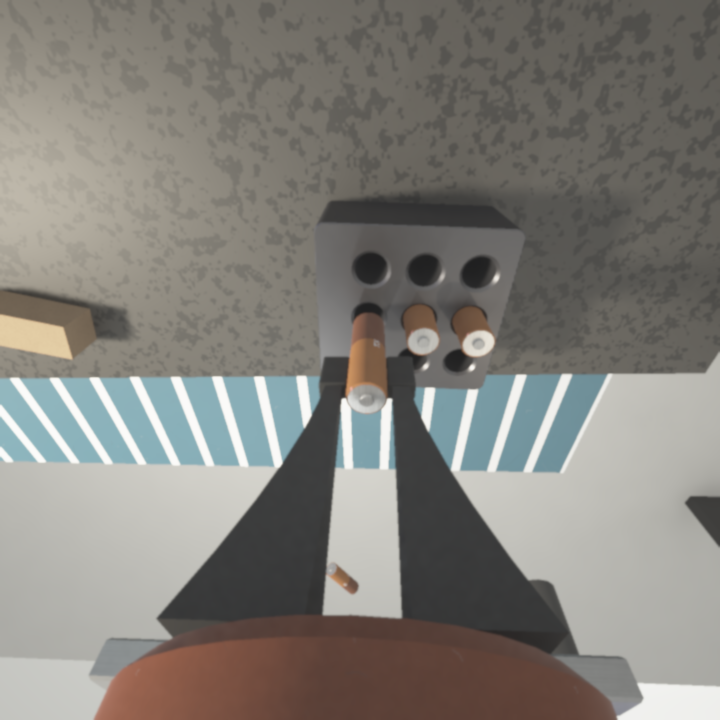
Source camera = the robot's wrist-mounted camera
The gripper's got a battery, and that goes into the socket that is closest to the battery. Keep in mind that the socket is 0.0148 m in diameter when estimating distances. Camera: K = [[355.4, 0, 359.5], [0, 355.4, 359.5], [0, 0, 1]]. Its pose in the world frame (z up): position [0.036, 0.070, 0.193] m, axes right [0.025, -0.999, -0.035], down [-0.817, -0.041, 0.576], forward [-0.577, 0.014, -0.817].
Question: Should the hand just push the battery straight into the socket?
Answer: Yes. It's lined up and straight, so slide it straight in.

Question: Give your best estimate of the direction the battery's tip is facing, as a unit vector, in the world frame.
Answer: [0.00, 0.00, -1.00]

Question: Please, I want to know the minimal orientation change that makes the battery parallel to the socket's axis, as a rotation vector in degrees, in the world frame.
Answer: [0, 0, 0]

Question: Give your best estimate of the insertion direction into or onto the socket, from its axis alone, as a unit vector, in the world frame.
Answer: [0.00, 0.00, -1.00]

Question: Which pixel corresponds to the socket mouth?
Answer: (369, 317)

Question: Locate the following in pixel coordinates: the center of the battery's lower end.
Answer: (368, 326)

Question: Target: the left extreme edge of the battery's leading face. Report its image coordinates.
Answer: (353, 325)

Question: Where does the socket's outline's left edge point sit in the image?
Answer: (353, 317)

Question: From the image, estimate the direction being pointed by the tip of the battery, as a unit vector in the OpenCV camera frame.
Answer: [0.03, -0.58, 0.82]

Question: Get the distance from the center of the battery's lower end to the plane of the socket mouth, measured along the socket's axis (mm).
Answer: 8 mm

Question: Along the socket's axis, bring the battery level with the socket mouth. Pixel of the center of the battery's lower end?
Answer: (368, 318)
